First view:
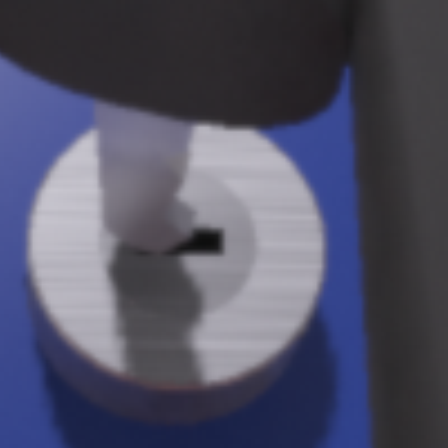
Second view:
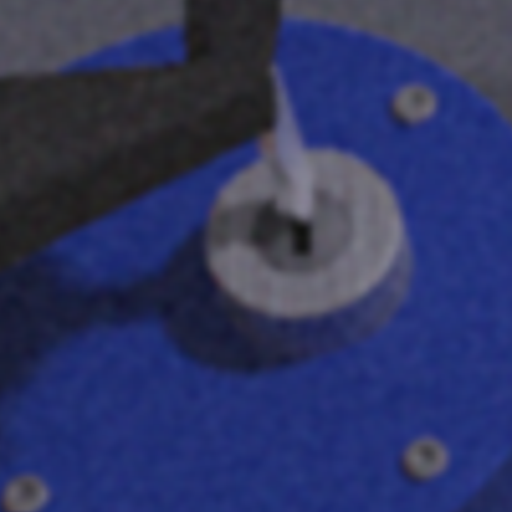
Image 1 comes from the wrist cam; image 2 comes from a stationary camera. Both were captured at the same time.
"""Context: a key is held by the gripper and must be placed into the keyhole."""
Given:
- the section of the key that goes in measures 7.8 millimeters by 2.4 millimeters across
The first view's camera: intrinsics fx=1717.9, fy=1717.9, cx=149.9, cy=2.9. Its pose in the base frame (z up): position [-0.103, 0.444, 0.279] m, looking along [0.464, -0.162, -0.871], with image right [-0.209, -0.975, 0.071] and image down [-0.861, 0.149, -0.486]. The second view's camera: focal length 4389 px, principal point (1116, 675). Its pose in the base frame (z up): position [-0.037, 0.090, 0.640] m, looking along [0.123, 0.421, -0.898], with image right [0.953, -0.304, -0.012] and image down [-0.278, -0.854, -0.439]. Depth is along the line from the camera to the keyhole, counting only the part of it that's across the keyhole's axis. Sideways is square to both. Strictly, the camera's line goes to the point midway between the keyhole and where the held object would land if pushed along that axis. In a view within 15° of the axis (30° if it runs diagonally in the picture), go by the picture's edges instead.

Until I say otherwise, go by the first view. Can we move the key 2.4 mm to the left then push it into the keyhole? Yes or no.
No. That move goes the wrong way. Swing the key's upper end 4° to the right, pivoting on its tip. Roll it 15° anticlockwise, as seen from its upper end. Move the key 2.4 mm to the right. Then push it straight in.
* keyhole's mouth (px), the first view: (177, 241)
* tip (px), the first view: (150, 238)
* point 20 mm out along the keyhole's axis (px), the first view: (200, 145)
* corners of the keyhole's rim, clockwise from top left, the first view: (131, 225), (223, 227), (224, 256), (131, 254)
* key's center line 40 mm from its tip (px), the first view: (150, 26)
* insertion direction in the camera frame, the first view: [-0.07, 0.49, 0.87]
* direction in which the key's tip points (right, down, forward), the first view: [0.00, 0.47, 0.88]
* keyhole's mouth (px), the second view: (301, 230)
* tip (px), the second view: (301, 214)
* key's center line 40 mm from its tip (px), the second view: (238, 27)
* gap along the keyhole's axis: 0.2 mm
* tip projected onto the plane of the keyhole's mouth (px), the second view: (302, 215)
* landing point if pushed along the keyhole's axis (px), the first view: (150, 239)

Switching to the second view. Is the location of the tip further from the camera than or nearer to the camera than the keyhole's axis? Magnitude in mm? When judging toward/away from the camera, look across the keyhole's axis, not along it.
further, 2.3 mm
